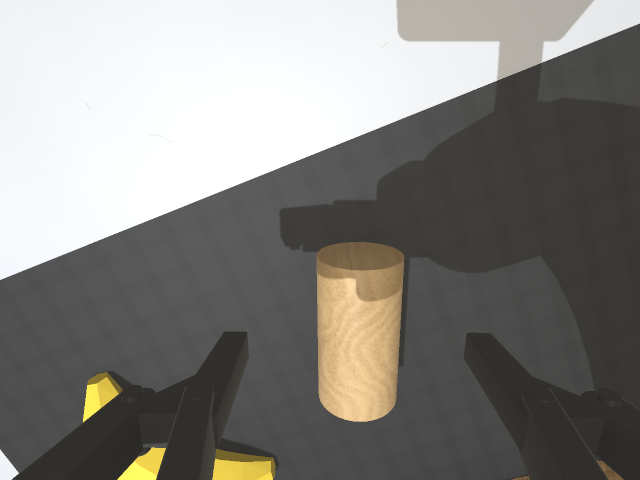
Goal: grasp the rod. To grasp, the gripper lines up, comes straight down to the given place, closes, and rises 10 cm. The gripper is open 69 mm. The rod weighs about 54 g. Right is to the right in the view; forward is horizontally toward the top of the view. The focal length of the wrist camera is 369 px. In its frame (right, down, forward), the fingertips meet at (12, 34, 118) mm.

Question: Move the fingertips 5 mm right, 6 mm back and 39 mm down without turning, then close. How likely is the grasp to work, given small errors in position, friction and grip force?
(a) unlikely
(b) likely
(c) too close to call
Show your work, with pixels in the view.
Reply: Open fingertips: (279, 307) and (442, 307)
Their height above the table: 37 mm
Way in: clear.
The fingers overlap it by 3 mm from their tips.
They meet a corner or a slope.
That's too steep for friction to hold.
Answer: a

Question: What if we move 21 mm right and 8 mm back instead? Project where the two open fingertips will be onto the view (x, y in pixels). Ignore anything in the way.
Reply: (312, 366) and (526, 368)

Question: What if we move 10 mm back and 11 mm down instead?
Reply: (255, 352) and (450, 353)

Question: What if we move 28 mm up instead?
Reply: (225, 407) and (506, 409)

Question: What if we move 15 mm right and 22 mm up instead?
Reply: (290, 391) and (554, 393)
